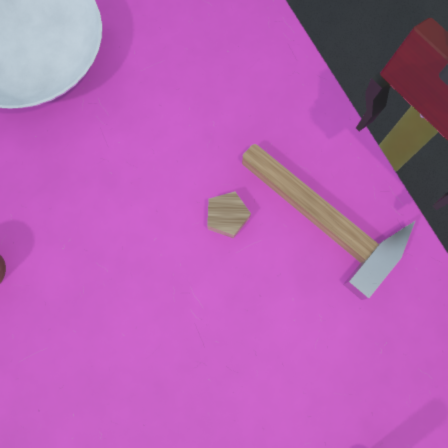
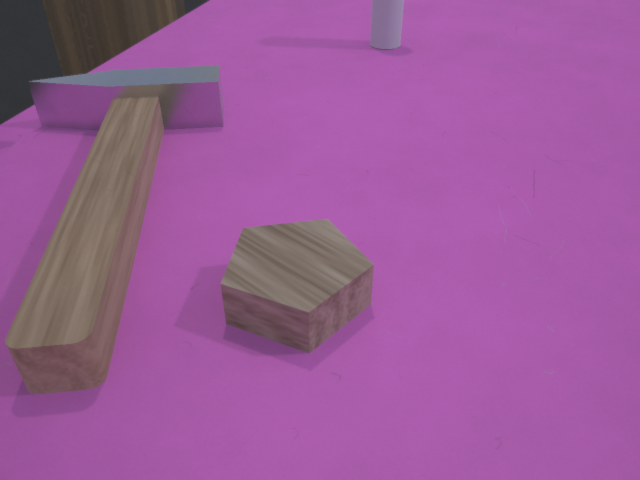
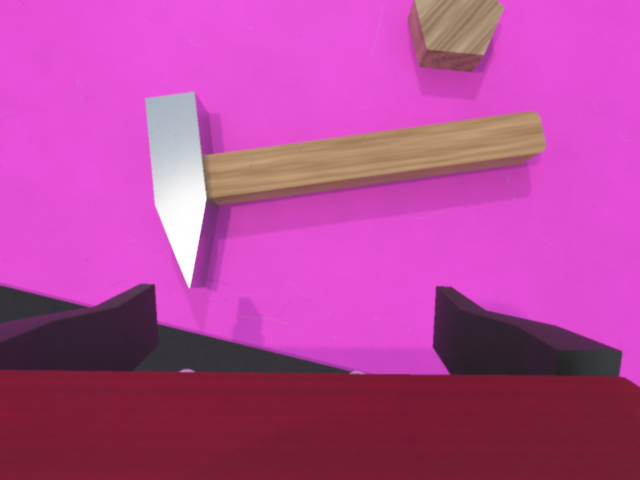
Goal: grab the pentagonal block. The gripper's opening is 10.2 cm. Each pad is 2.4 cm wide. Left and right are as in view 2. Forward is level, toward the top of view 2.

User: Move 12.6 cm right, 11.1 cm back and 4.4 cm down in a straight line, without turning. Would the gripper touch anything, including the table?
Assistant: No
